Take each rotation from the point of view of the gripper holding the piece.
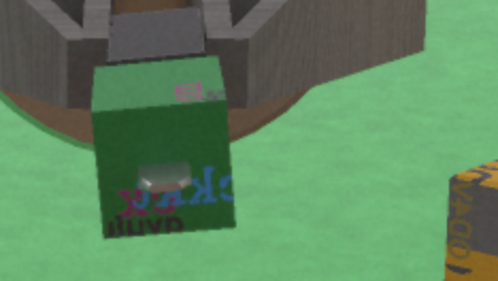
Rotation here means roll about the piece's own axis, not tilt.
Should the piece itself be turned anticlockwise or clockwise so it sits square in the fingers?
anticlockwise

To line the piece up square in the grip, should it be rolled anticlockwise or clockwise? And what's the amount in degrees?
anticlockwise, 5°
